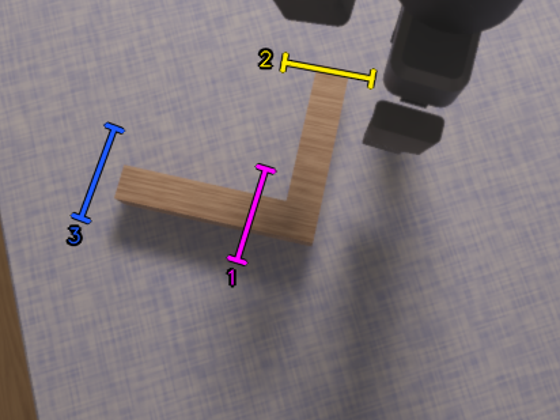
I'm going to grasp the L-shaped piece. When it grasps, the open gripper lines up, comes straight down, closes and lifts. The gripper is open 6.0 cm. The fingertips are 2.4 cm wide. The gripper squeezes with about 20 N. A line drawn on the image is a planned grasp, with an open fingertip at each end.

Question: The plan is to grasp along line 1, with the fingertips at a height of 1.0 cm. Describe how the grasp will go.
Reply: It's held firmly, and lifts cleanly.
